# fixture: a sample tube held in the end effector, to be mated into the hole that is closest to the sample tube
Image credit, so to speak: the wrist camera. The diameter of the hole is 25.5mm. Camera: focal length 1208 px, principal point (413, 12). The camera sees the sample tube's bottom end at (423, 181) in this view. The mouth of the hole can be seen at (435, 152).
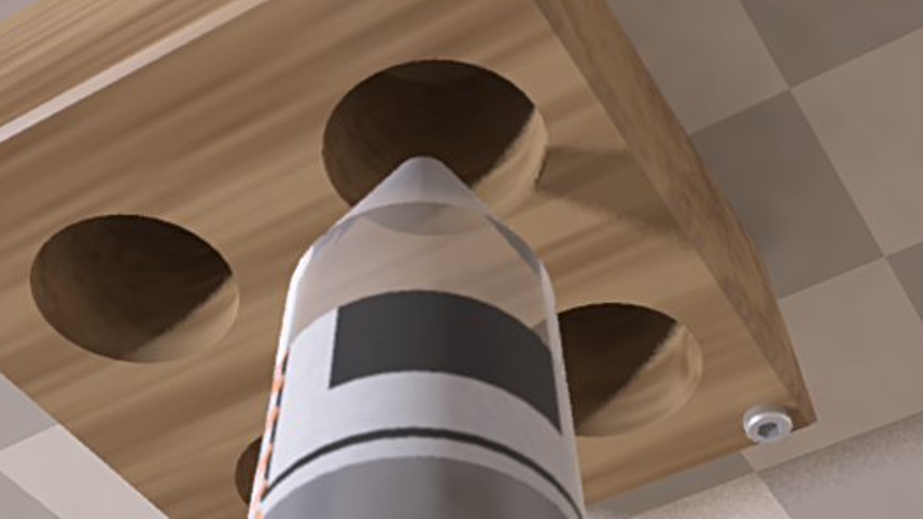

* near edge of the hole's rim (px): (433, 59)
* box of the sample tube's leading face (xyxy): [395, 157, 451, 204]
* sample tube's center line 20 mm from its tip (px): (421, 299)
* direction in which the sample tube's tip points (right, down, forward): [0.02, -0.42, 0.91]
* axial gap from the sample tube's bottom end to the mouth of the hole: 6.2 mm
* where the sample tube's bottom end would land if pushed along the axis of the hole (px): (422, 144)

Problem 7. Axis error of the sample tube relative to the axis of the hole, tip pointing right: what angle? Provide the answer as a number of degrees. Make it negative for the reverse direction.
1

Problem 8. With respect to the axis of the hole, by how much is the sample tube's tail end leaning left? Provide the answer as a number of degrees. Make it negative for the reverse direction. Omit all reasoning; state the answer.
1

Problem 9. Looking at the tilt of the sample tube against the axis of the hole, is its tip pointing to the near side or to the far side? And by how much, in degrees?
8 deg to the far side

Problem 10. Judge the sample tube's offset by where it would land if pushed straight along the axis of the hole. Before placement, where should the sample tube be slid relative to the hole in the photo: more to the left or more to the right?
It should be slid more to the right.

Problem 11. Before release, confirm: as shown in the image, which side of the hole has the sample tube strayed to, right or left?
Left

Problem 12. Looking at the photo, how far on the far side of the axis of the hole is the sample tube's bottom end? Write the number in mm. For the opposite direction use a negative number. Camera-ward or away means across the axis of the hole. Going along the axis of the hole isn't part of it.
-1.1
